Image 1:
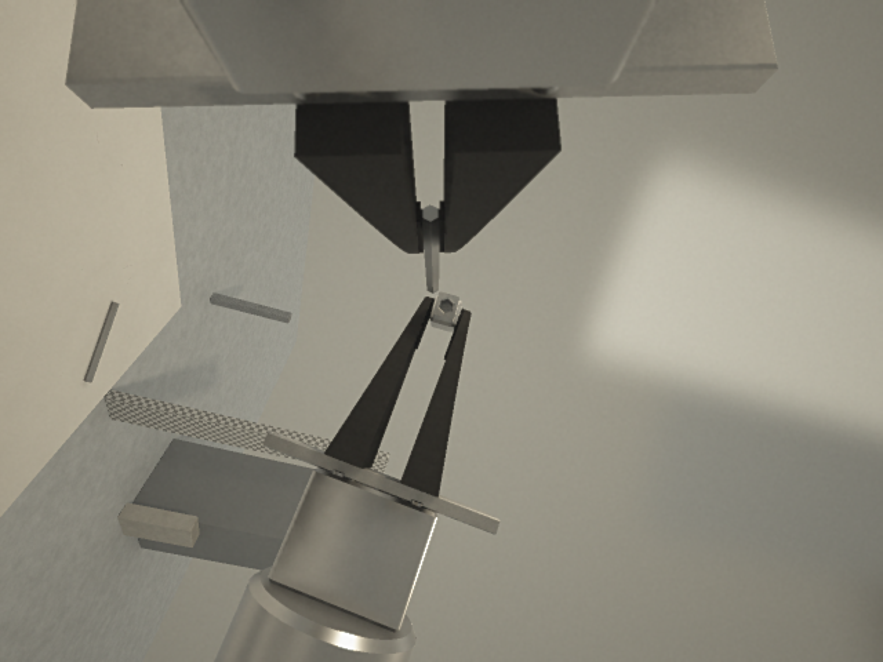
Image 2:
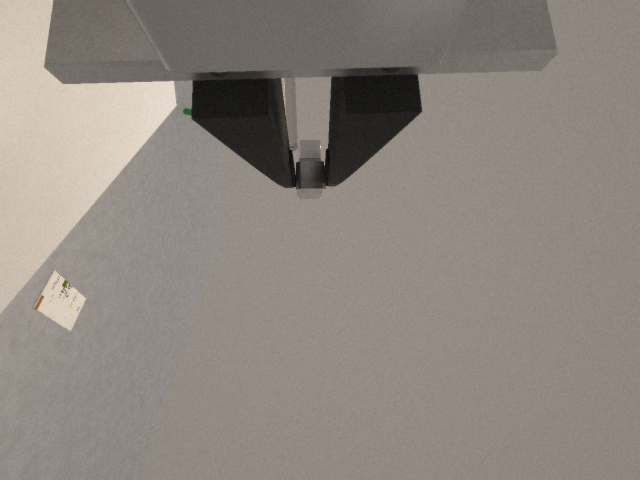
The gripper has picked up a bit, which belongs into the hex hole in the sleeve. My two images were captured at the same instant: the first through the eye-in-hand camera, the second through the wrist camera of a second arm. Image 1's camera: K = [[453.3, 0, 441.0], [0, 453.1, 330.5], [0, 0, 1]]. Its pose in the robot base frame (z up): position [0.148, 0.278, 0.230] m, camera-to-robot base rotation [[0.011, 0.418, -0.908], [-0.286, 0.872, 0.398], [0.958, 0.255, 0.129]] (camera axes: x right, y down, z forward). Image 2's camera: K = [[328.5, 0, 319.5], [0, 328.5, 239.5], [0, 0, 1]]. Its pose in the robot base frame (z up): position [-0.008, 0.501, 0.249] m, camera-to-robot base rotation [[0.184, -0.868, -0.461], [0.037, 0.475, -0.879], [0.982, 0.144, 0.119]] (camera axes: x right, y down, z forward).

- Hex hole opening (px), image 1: [446, 305]
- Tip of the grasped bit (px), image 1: [432, 287]
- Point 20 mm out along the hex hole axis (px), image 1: [447, 293]
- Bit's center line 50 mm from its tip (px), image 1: [431, 242]
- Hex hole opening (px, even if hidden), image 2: [309, 144]
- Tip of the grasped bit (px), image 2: [291, 149]
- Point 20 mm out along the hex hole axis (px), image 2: [307, 103]
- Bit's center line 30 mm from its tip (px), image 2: [289, 90]
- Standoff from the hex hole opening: 0.2 mm
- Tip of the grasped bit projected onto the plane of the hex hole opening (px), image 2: [291, 149]
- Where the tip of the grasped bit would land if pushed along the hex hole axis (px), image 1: [432, 287]
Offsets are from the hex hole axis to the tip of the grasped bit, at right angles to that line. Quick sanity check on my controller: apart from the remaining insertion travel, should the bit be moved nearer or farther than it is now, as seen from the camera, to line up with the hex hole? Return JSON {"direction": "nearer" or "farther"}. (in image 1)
{"direction": "nearer"}
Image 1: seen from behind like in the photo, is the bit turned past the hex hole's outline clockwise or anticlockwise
anticlockwise
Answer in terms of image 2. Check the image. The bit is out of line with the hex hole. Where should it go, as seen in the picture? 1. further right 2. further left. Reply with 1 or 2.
1
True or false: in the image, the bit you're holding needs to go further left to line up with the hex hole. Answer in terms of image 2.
False
